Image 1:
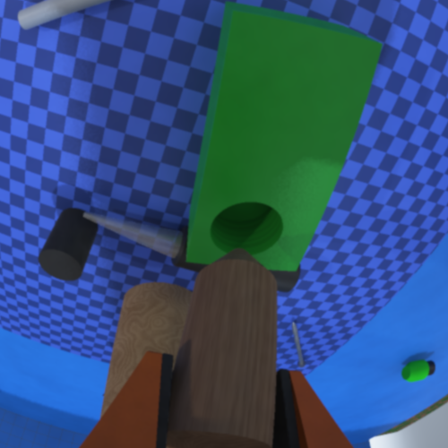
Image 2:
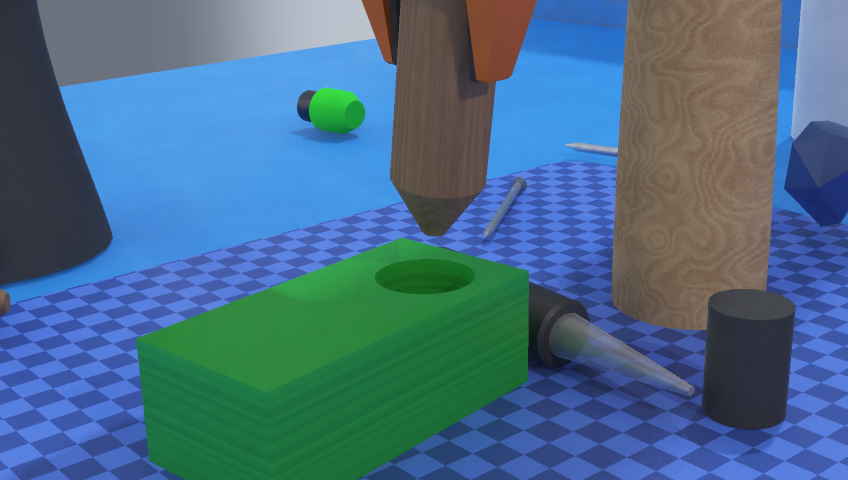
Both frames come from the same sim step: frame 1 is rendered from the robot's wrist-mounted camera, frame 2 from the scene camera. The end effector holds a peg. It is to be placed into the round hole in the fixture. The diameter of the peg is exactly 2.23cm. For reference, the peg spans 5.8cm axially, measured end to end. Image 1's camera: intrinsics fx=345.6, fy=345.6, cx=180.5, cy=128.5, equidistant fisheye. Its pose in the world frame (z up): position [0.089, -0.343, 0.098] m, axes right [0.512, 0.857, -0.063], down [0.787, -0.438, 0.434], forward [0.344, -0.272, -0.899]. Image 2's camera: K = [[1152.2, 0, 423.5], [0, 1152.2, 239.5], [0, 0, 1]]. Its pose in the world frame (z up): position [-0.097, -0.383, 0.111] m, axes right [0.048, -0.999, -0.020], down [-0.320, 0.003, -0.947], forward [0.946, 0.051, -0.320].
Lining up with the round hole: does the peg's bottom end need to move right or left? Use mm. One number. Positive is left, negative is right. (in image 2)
2.3

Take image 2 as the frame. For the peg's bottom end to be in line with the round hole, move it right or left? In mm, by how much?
left, 2.3 mm

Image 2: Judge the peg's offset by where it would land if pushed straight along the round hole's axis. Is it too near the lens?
Yes

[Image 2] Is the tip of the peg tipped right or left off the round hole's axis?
left

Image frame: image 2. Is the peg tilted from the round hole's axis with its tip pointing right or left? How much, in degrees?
left, 5°

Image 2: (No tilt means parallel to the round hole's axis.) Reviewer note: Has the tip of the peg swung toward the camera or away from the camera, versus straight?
The tip has swung 6° away from the camera.

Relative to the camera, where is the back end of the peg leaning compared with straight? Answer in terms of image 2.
Toward the camera
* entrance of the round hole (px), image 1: (246, 230)
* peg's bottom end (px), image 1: (239, 254)
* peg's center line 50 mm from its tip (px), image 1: (218, 413)
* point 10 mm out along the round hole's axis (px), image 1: (249, 252)
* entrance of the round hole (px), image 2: (424, 275)
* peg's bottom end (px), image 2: (433, 231)
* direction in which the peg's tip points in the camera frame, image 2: [-0.07, 0.90, 0.42]
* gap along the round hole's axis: 12.1 mm
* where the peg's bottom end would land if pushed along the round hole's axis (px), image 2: (434, 280)
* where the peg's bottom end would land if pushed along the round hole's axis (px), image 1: (236, 228)
